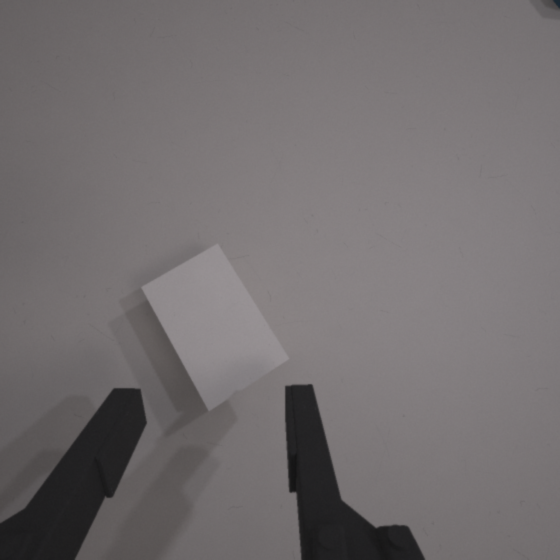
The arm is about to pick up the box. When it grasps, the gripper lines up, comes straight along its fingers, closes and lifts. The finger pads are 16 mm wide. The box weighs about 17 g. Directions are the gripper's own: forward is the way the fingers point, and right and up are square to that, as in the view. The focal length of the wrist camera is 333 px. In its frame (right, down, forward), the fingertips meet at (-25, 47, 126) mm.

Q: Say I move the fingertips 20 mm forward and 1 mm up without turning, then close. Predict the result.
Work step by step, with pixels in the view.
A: Open fingertips: (160, 370) and (283, 368)
Their height above the table: 30 mm
Way in: clear.
Between the pads: nothing. They close 1 mm short of it.
Answer: The fingers miss it, and close on air.

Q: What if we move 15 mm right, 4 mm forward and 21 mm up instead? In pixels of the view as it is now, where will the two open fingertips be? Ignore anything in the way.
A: (181, 350) and (325, 347)

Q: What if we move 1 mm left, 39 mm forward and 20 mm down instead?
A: (176, 383) and (281, 381)

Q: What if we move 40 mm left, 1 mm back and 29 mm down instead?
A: (54, 467) and (186, 464)

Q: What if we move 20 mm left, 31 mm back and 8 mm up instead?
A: (28, 464) and (219, 459)
